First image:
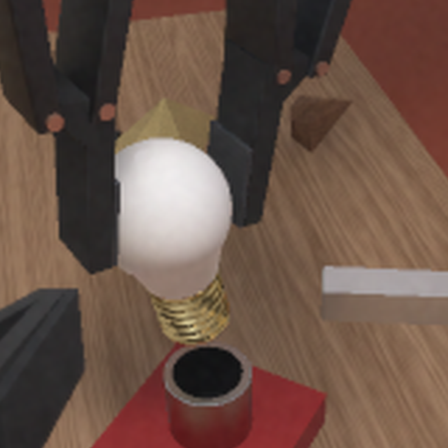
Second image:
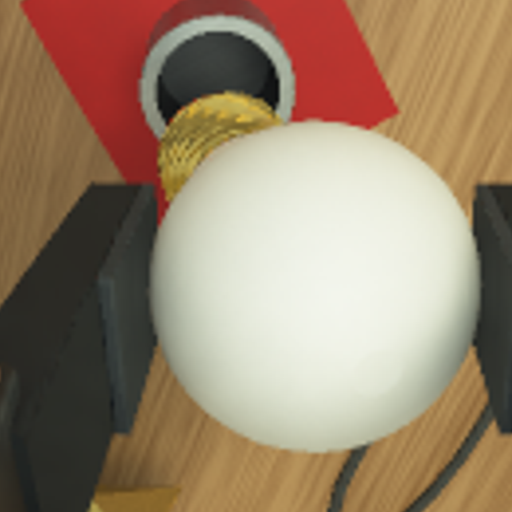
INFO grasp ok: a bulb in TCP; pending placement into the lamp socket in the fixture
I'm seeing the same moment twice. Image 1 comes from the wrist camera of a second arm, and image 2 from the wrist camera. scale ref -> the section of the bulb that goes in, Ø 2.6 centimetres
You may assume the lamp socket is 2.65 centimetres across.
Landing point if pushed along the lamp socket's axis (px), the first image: x=199, y=361
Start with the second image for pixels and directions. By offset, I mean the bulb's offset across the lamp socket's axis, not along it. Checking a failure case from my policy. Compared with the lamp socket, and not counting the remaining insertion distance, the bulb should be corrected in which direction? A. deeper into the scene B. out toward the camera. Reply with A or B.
B
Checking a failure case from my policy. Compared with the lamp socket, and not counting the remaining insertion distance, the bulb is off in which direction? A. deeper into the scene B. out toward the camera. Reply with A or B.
A
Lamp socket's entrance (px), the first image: x=207, y=371
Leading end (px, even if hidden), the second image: x=221, y=154
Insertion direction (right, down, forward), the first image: [-0.04, 0.77, 0.64]
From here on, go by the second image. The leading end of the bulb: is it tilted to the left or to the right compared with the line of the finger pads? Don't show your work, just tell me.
Left
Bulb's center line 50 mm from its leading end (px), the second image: x=304, y=272
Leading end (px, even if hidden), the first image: x=196, y=319
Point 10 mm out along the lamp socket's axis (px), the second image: x=220, y=105
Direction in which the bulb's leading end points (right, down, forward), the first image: [0.12, 0.69, 0.72]
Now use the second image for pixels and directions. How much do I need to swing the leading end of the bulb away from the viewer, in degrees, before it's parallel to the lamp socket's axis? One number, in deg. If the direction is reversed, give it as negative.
1
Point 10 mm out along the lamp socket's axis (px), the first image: x=206, y=353
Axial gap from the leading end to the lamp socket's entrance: 22.4 mm
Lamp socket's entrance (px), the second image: x=218, y=92
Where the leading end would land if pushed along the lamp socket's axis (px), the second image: x=217, y=119
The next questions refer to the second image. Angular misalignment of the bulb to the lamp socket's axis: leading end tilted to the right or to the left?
Left
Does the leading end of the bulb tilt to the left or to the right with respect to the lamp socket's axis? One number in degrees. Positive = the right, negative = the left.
-11
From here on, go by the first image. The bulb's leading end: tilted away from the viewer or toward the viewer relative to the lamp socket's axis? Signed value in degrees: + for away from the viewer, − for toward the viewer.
5
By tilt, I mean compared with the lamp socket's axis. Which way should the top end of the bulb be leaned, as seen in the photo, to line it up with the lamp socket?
Right
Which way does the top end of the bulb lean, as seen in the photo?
Left
